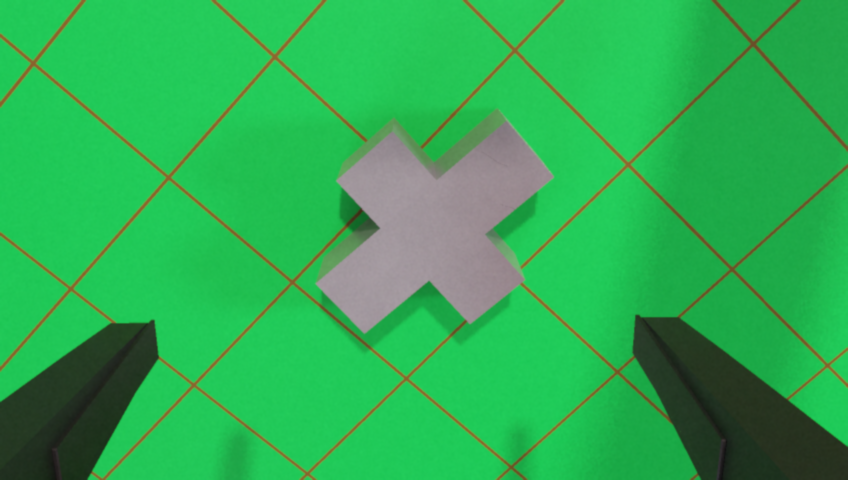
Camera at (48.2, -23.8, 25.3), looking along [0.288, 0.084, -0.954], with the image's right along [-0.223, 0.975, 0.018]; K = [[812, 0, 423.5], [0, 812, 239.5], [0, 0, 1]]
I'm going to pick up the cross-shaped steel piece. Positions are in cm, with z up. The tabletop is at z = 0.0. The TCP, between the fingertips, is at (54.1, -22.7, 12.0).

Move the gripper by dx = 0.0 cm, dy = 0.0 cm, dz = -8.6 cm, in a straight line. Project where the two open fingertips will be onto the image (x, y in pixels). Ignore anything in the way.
(248, 210) and (552, 207)

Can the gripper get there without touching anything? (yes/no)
yes
